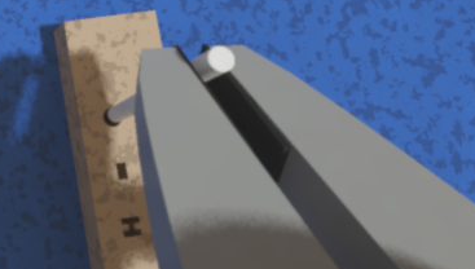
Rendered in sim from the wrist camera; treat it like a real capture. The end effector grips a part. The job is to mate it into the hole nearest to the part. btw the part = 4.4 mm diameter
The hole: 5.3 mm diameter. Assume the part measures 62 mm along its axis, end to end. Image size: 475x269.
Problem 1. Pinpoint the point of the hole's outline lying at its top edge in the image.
[111, 107]
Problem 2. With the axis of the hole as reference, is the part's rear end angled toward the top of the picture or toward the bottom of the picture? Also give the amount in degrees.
up, 8°
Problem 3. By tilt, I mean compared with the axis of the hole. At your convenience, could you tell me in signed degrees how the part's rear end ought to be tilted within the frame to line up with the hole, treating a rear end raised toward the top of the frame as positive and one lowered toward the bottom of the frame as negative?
-8°
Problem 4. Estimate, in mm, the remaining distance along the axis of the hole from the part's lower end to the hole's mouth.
3.3 mm
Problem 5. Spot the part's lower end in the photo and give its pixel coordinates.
[115, 114]
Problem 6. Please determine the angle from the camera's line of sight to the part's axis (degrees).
18°
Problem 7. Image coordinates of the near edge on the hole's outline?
[103, 117]
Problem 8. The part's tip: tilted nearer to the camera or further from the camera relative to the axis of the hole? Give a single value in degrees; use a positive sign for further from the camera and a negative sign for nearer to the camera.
-1
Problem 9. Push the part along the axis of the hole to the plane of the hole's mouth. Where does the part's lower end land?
[112, 114]
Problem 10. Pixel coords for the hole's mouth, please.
[112, 117]
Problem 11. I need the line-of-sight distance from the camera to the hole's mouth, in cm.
16.1 cm
